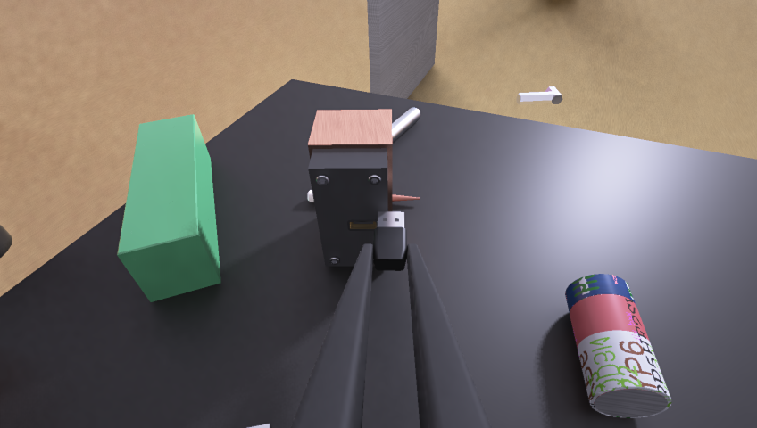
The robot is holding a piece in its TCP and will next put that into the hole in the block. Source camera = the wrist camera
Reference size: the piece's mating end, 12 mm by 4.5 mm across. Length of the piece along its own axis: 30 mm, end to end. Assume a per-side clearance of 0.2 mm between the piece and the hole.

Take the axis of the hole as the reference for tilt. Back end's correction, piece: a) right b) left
a
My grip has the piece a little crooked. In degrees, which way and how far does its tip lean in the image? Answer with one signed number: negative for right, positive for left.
-2°
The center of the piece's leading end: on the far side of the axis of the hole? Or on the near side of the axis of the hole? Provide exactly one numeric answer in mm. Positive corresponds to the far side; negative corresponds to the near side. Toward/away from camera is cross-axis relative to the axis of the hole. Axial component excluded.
-7.5
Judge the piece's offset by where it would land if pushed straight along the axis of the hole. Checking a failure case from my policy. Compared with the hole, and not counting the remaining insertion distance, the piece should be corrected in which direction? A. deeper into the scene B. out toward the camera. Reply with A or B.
A
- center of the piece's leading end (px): (391, 215)
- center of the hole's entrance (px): (363, 225)
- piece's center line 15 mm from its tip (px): (390, 238)
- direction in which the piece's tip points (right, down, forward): [0.04, -0.67, 0.74]
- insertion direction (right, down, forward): [0.02, -0.68, 0.73]
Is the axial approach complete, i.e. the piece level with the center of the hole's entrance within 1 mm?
yes
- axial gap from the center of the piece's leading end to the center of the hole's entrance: 0.3 mm
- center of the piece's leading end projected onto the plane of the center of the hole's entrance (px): (391, 214)
